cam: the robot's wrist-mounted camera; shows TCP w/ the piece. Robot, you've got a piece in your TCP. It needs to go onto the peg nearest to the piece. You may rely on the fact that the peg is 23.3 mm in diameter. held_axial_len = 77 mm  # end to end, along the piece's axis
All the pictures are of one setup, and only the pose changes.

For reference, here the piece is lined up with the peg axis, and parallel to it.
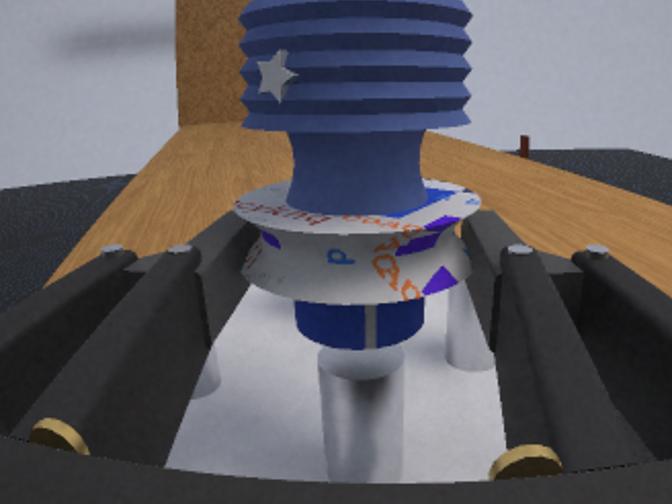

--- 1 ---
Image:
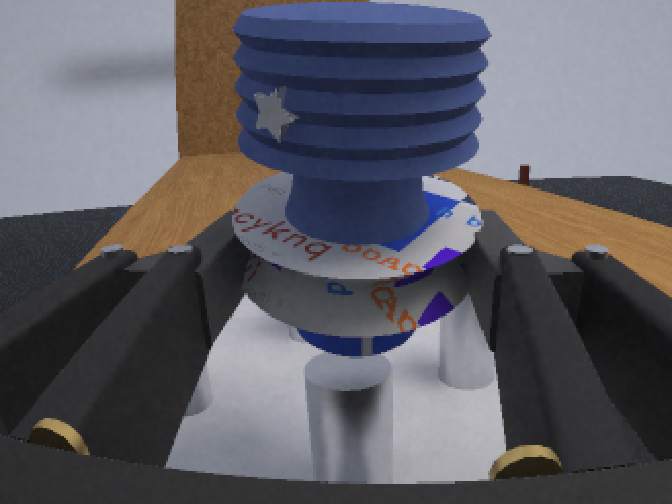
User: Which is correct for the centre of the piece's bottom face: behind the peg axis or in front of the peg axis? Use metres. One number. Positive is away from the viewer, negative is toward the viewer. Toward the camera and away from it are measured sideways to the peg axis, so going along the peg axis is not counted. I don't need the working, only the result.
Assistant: 0.0060
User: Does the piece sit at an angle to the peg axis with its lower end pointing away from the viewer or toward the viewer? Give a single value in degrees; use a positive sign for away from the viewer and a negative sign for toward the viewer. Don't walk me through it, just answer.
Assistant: 16
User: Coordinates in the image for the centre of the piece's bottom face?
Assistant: (355, 315)
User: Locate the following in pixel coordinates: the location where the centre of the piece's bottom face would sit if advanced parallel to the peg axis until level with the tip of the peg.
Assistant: (357, 357)
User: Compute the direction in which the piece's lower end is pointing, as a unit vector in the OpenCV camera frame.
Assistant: [-0.05, 0.87, 0.49]
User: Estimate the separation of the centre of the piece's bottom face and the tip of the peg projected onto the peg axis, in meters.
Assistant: 0.0125 m

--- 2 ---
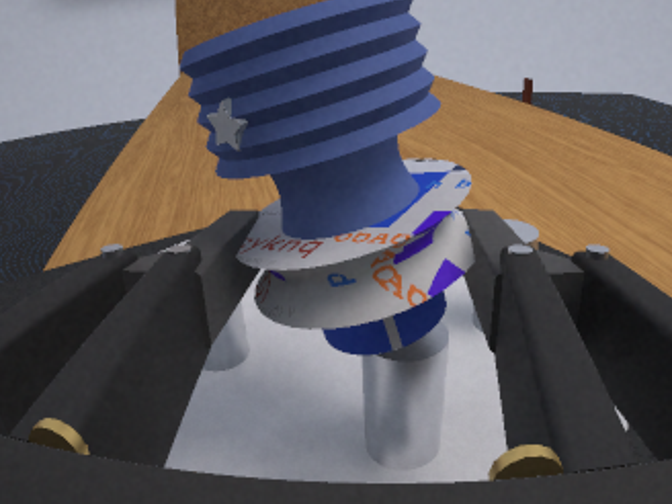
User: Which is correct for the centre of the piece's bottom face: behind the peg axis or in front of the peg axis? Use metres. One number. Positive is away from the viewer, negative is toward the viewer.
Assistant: 0.0011
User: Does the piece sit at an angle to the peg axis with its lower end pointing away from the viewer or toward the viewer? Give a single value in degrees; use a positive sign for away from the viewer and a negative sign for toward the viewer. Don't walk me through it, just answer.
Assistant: 1
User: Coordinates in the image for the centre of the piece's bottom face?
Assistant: (384, 315)
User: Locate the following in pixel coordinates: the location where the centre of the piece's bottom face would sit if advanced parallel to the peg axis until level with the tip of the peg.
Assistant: (384, 331)
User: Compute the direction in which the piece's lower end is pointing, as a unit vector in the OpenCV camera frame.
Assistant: [0.25, 0.88, 0.40]
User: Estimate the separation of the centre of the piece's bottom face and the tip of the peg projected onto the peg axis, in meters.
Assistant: 0.0053 m
